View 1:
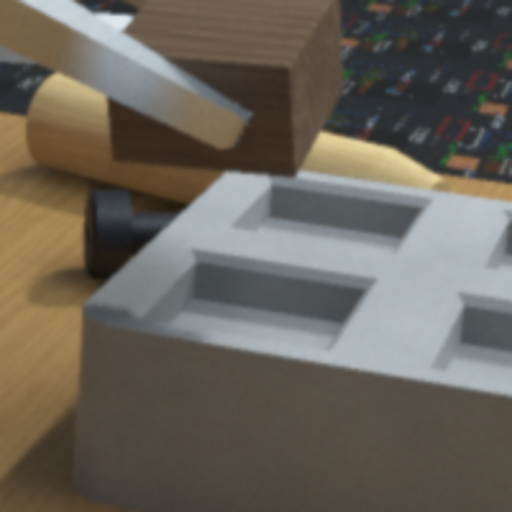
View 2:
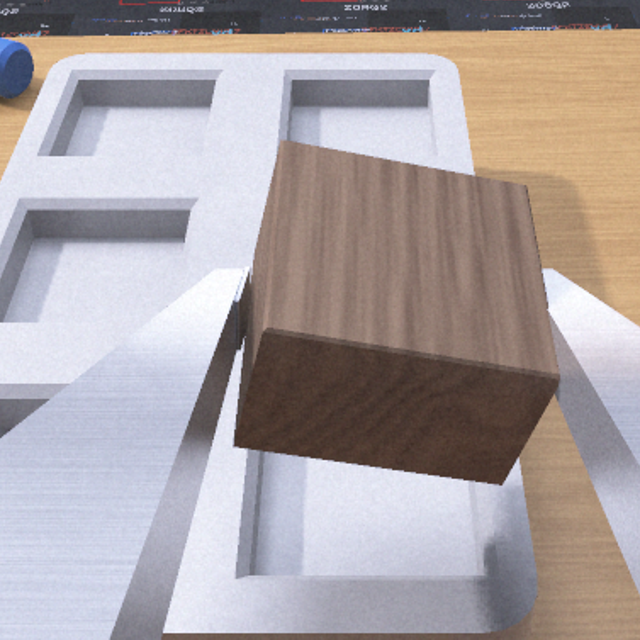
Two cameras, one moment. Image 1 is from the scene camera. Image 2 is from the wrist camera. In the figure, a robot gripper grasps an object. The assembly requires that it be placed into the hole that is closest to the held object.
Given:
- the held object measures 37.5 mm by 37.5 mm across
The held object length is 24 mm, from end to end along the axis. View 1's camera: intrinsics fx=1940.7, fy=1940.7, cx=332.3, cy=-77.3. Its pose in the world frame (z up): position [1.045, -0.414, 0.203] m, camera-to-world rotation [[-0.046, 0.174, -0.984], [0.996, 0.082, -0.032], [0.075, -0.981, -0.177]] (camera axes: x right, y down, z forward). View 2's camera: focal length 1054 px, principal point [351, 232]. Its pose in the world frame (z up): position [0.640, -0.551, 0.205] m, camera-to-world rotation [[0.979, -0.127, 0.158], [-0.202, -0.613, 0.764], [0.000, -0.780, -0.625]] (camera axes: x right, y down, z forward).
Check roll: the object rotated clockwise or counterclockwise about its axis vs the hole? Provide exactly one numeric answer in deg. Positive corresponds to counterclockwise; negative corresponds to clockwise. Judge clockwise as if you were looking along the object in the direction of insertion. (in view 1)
0.0
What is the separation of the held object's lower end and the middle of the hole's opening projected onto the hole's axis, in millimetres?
35 mm
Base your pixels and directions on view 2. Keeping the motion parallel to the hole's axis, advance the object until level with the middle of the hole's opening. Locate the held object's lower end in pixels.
[366, 509]
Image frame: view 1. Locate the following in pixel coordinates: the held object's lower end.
[231, 126]
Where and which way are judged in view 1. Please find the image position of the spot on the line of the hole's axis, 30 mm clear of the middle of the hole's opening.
[266, 156]
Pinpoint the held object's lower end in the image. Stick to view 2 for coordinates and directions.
[368, 362]
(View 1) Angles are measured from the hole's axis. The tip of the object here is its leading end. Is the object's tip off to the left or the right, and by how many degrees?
The right, 6.8°
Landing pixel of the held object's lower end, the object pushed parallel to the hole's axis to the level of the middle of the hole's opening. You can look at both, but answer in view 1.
[220, 290]
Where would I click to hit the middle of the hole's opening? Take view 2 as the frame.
[365, 472]
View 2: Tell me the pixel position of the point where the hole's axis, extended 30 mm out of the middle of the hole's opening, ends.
[367, 351]
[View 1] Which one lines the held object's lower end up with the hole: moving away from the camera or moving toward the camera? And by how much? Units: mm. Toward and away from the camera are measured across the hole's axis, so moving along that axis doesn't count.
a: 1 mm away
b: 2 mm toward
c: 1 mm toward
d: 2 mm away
b
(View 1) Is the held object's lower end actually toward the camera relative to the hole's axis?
No
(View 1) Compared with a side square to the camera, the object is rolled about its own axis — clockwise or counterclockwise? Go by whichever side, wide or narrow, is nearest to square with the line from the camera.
Clockwise
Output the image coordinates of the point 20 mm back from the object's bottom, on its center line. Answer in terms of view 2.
[403, 269]
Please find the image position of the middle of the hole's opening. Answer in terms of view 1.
[256, 296]
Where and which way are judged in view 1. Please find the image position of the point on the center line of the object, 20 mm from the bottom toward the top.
[225, 37]
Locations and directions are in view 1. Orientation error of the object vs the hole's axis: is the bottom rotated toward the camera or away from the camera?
Away
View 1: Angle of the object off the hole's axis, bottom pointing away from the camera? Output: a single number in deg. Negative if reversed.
11.7
